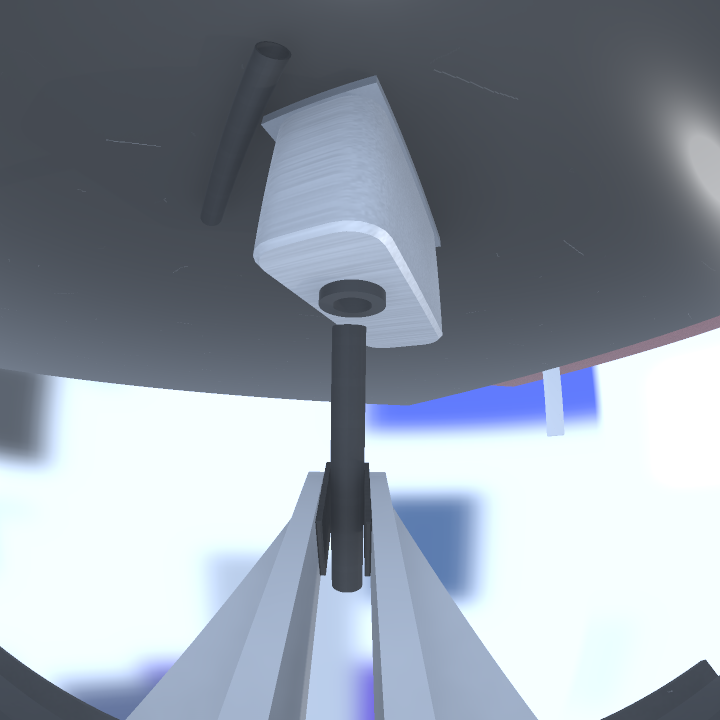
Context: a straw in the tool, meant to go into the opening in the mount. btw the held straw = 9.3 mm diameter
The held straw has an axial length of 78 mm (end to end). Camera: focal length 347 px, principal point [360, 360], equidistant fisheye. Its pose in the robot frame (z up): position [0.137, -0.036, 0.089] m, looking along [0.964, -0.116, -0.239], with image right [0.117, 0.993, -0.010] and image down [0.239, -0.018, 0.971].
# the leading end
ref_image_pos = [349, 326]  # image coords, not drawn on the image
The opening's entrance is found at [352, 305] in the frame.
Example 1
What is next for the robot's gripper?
Swing the straw's tail end 11° towards the camera, pivoting on its leading end. Move the straw 1 mm right and 5 mm towards the camera. Then slide it straight in.

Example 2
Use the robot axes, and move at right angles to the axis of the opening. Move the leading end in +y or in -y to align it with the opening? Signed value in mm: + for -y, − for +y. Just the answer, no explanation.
-1

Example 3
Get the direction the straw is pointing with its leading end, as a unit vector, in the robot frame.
[-0.19, 0.03, -0.98]

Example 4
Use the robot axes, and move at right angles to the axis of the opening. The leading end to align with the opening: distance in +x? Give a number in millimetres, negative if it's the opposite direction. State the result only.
-4

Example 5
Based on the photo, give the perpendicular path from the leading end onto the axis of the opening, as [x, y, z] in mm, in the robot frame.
[-4.5, 1.4, 0.0]

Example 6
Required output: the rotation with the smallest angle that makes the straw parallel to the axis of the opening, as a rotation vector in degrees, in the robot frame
[-1, -11, 0]
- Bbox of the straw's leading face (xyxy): [332, 324, 366, 329]
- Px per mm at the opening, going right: 3.8
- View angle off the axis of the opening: 67°
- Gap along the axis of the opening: 4 mm
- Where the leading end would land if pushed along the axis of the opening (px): [349, 312]
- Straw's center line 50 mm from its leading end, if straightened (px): [346, 514]
